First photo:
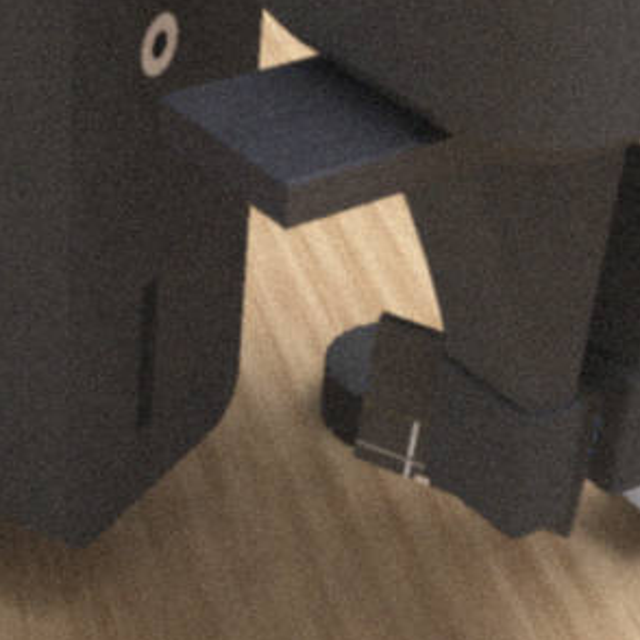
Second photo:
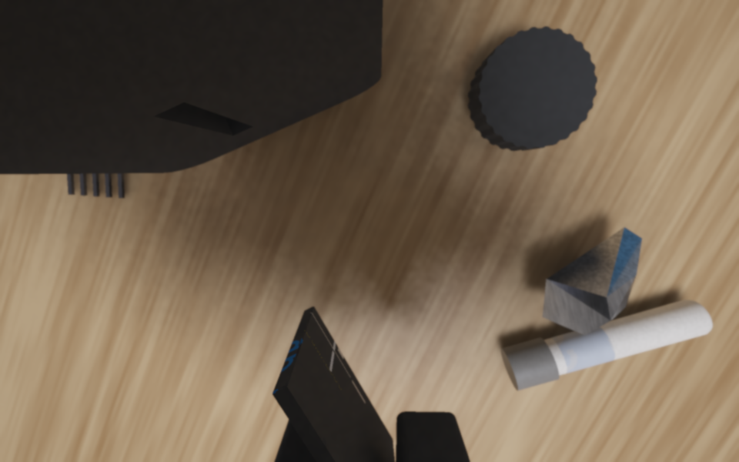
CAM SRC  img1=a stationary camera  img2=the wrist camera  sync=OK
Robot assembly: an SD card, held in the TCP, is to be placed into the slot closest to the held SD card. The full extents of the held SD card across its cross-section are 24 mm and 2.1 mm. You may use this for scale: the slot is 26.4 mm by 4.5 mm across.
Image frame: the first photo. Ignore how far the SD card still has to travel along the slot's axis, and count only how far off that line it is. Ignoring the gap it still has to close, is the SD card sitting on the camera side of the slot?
Yes
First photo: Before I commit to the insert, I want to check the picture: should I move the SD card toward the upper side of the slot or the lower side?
Move it toward the lower side in the picture.
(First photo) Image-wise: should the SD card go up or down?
Down
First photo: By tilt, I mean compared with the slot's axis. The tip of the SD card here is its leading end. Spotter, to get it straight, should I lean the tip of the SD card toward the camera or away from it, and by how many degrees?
Away from the camera, 6.1°
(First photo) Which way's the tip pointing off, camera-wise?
Toward the camera.
